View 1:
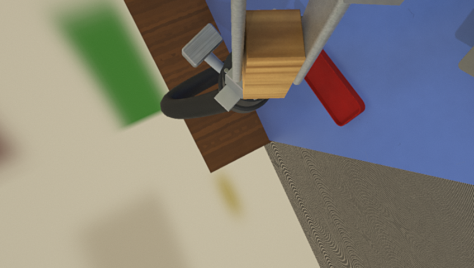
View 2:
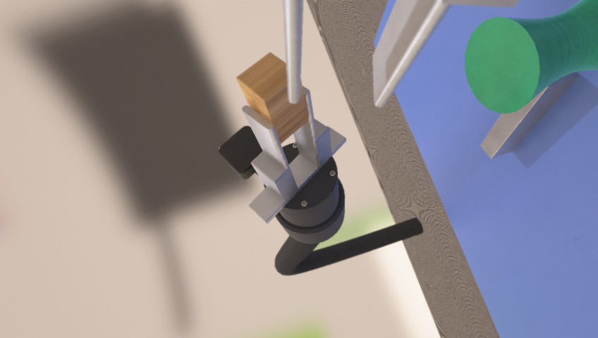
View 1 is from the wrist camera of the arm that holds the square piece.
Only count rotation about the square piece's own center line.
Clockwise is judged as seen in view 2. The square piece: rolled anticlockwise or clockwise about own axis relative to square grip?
clockwise
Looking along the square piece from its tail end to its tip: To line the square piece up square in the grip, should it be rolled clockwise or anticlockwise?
clockwise
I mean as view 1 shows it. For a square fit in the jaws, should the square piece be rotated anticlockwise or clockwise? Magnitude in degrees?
clockwise, 4°
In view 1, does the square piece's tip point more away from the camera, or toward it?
away
